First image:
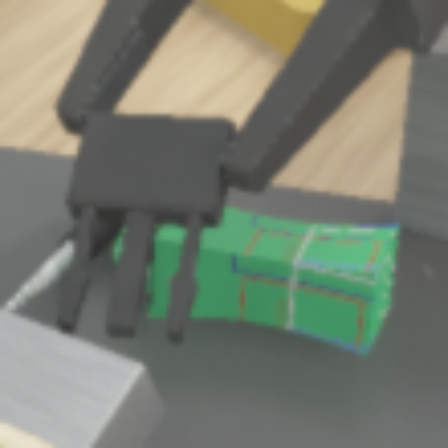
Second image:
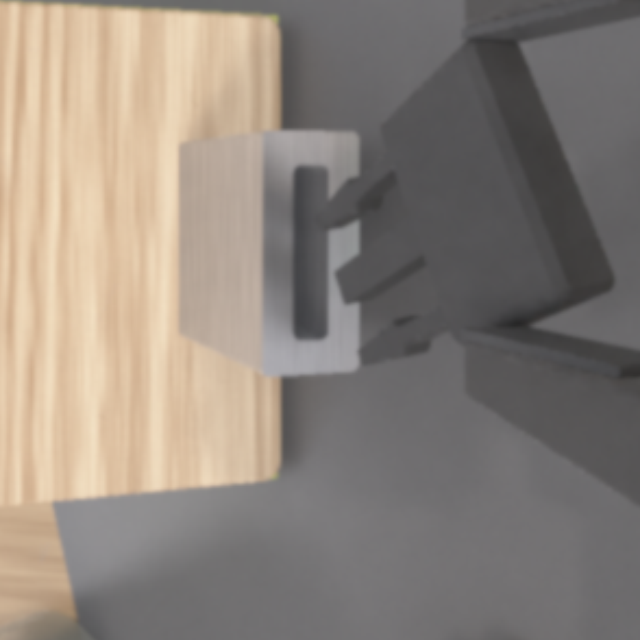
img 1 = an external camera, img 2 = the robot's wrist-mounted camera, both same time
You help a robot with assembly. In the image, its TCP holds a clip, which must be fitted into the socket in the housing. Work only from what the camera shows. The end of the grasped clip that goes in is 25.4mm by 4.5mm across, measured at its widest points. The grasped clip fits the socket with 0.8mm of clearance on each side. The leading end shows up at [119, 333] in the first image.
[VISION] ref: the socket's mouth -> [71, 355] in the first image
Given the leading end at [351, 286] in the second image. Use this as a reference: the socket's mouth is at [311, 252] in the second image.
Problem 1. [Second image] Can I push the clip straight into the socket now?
No. Tilt the clip's tail end 21° toward the bottom of the picture and 6° further from the camera, pivoting on its leading end. Roll it 8° clockwise, as seen from its tail end. Shift the clip 3.9 mm toward the top of the picture and 3.0 mm nearer to the camera. Then guide it straight in.
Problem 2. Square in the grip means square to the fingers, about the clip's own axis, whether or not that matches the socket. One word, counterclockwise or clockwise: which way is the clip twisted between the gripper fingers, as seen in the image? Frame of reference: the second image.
counterclockwise
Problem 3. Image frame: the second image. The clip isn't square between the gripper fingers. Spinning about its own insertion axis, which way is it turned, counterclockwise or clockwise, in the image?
counterclockwise
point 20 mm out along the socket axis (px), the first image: [128, 271]
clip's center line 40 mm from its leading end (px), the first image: [155, 154]
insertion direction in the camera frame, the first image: [-0.56, 0.79, -0.26]
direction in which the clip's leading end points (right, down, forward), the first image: [-0.23, 0.87, -0.43]
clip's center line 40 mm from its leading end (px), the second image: [502, 183]
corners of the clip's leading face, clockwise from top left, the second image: [314, 216], [341, 211], [389, 360], [361, 366]
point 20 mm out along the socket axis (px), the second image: [376, 262]
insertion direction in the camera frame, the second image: [-0.30, 0.00, 0.96]
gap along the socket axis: 8.7 mm
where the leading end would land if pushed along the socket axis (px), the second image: [324, 281]
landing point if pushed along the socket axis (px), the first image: [94, 370]
